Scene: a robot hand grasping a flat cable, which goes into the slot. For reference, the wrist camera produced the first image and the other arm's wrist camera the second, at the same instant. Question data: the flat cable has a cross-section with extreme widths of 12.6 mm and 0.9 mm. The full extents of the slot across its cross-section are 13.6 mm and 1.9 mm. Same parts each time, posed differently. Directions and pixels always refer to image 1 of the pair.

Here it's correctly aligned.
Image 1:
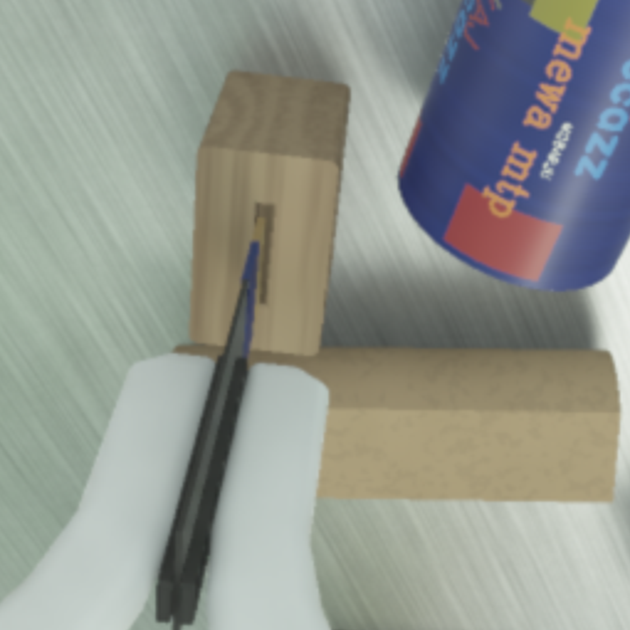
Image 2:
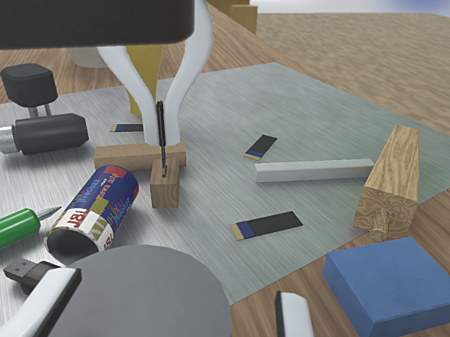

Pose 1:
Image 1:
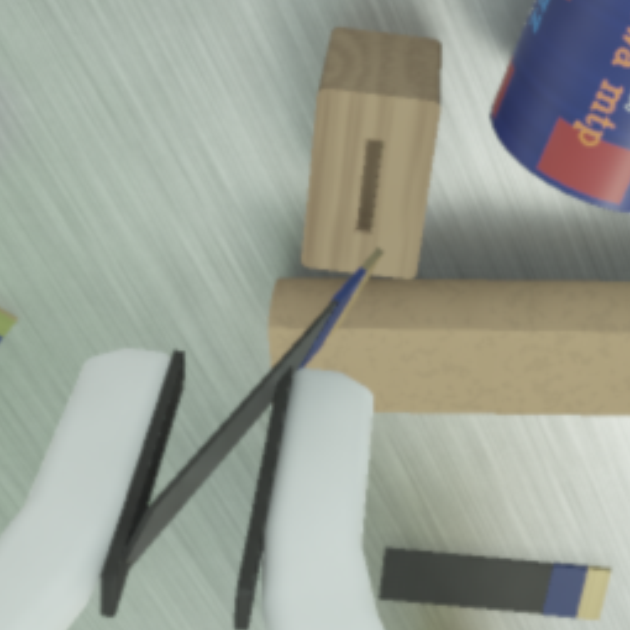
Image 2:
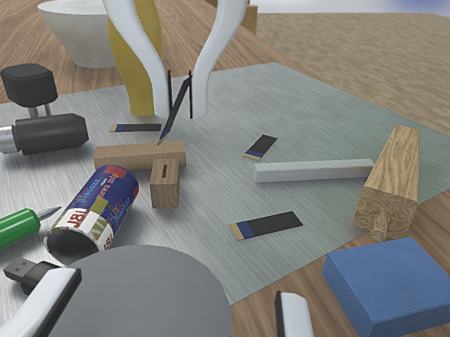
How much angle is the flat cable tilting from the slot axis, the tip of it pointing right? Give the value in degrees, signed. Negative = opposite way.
23
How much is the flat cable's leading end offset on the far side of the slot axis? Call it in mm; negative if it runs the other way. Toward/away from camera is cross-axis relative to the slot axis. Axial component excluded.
0
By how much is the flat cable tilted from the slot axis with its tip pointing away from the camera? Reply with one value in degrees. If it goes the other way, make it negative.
3
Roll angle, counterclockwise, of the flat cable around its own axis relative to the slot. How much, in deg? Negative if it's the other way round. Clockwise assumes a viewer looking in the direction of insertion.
-19
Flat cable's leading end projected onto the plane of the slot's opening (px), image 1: [369, 184]

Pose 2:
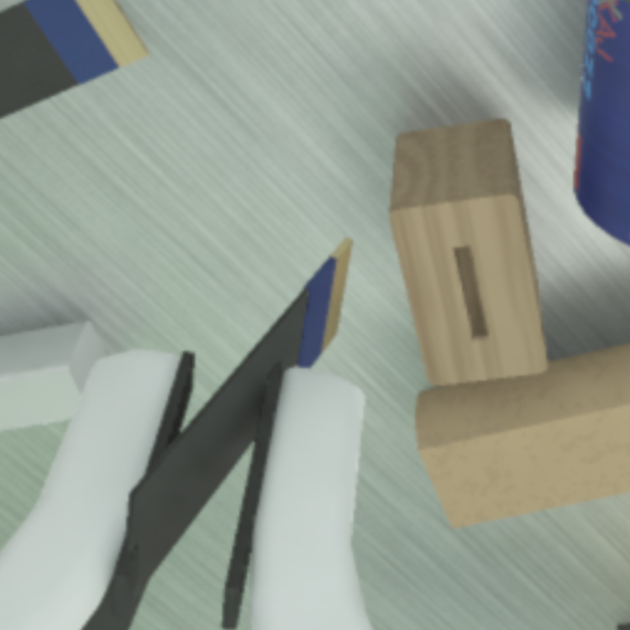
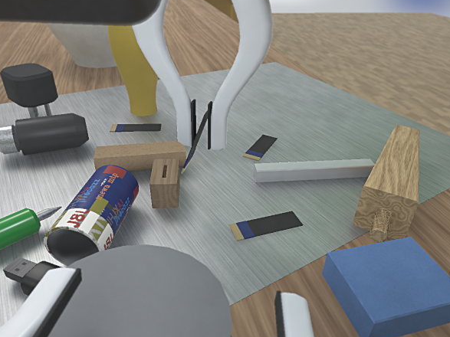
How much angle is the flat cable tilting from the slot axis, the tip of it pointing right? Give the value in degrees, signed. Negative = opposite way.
20
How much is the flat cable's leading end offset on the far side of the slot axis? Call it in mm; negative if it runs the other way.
-8
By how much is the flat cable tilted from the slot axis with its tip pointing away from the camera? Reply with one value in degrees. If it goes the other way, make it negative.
5
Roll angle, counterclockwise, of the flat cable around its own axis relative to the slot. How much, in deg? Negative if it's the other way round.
-20
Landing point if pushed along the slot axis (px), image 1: [348, 235]

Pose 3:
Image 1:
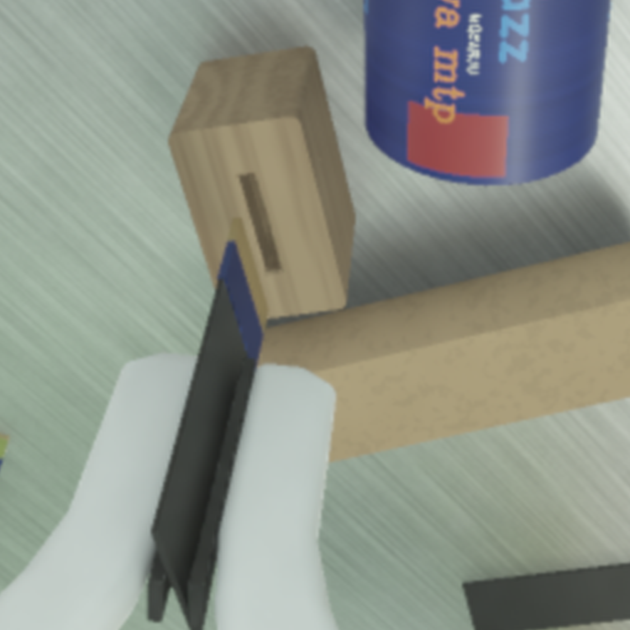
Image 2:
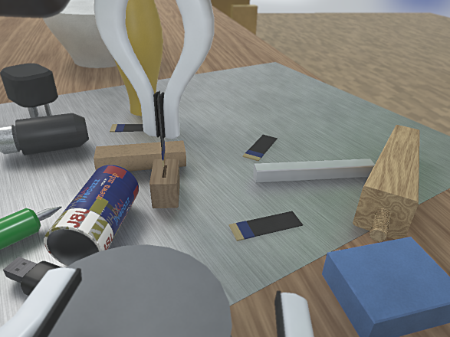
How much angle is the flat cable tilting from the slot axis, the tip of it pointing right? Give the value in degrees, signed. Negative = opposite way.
0
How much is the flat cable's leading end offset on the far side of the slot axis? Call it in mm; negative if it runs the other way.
0
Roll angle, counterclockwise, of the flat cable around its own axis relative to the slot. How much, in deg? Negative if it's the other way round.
0
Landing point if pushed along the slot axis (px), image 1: [260, 227]

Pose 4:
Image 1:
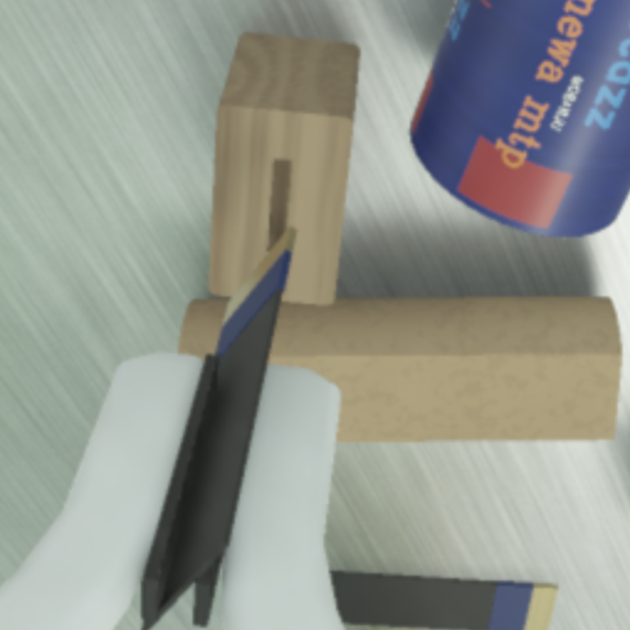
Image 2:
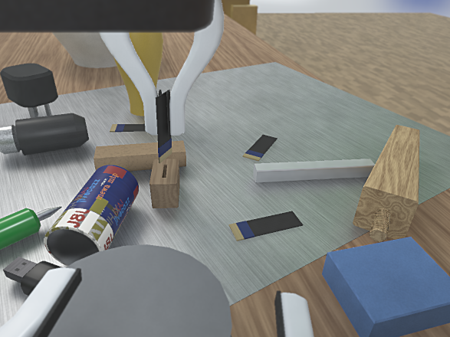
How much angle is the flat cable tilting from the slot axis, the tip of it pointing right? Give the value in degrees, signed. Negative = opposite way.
2
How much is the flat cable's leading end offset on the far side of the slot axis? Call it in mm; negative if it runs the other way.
2
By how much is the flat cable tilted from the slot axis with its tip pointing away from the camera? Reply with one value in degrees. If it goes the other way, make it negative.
1
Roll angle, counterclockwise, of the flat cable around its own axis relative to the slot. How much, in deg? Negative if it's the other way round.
-29
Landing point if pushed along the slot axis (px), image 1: [270, 223]

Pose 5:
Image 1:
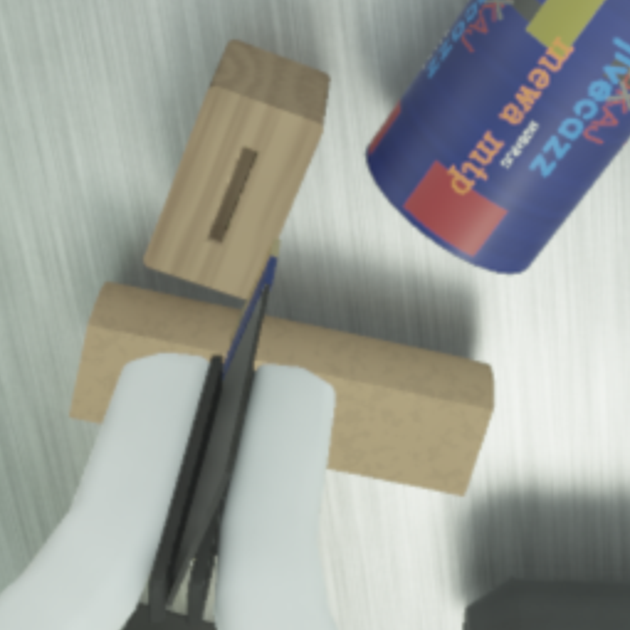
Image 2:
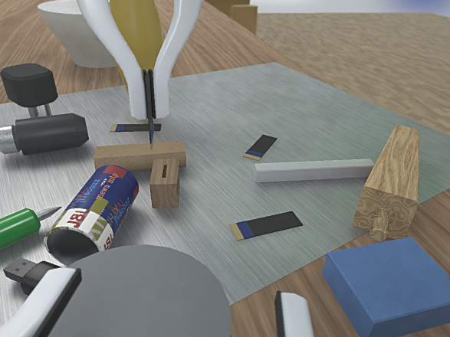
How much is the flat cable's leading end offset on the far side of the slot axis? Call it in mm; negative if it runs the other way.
0
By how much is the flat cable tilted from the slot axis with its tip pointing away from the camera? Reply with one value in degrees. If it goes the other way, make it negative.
4
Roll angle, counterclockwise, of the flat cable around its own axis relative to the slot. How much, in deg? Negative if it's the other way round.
-1
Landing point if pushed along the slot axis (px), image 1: [273, 207]
